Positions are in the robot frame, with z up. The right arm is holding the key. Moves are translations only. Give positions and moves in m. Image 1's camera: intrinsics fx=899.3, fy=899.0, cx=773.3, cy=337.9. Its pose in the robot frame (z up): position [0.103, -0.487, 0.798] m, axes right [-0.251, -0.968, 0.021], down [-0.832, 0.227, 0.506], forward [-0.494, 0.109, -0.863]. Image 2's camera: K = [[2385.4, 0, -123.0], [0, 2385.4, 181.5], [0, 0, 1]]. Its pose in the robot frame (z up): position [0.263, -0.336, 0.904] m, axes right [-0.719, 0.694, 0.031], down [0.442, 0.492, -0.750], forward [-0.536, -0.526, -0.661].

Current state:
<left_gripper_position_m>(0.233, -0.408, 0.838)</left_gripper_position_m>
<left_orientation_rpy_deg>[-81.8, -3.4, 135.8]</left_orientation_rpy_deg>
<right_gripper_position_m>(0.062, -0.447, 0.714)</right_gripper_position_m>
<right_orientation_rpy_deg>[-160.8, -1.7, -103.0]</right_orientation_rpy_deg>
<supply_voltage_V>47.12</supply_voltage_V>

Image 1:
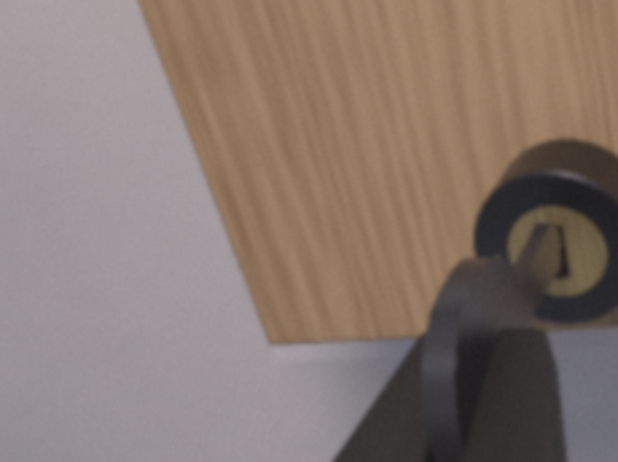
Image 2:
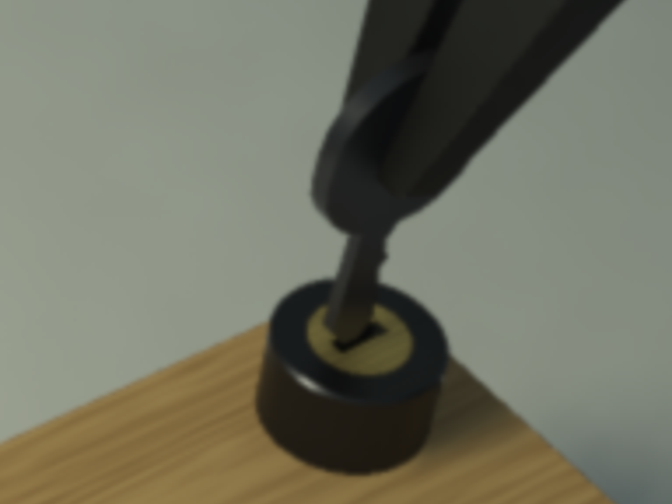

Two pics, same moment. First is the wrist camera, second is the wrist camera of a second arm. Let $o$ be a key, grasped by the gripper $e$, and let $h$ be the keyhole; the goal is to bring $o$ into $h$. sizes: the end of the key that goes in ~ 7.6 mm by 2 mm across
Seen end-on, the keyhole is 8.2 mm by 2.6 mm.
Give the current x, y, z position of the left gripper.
(0.233, -0.408, 0.838)

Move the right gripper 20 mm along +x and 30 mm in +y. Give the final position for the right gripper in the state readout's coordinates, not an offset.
(0.082, -0.417, 0.714)

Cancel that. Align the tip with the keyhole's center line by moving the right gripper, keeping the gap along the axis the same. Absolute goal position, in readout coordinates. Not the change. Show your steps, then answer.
Now at (0.062, -0.447, 0.714)
Move by (-0.003, 0.001, 0.000)
x: 0.062 - 0.003 = 0.059
y: -0.447 + 0.001 = -0.446
z: 0.714 + 0.000 = 0.714
Answer: (0.059, -0.446, 0.714)
